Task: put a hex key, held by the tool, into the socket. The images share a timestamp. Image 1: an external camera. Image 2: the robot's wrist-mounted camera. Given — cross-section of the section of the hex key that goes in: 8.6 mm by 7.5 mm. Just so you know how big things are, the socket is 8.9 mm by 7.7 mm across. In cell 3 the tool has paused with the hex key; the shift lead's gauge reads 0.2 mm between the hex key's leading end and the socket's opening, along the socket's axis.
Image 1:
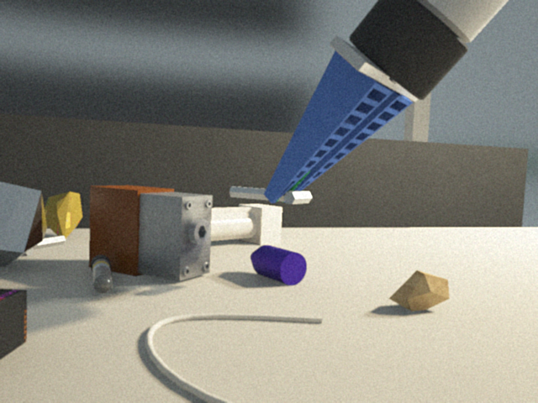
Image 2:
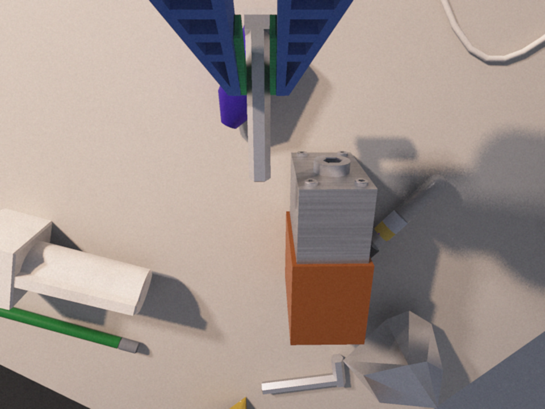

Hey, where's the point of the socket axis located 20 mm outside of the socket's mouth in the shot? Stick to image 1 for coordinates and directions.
(227, 235)

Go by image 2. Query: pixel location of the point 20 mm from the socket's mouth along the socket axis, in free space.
(335, 116)

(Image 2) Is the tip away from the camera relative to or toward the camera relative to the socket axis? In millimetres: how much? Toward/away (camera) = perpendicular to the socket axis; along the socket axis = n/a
Toward, 28.6 mm

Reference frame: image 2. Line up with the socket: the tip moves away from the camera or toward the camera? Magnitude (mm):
Away, 28.6 mm

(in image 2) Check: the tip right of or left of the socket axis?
Left

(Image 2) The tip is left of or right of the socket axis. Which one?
Left

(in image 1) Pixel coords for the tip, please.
(232, 191)

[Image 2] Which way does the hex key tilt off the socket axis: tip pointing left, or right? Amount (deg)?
0°

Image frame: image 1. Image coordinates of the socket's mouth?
(202, 231)

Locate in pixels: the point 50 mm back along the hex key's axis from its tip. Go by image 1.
(294, 196)

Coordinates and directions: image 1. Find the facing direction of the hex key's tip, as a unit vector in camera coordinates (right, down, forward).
[-0.87, -0.08, 0.49]

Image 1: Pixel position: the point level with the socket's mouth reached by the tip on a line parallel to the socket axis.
(231, 191)

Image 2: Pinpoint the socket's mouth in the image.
(332, 160)

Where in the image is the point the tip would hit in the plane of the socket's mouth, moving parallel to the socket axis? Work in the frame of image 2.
(259, 179)

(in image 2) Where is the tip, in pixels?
(259, 179)

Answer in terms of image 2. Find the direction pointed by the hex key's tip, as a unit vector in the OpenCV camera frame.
[0.00, 0.91, 0.40]

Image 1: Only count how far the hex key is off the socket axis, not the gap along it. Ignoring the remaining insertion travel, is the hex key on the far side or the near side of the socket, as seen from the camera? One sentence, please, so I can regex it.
It is on the far side.

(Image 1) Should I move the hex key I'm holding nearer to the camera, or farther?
I should move it nearer.
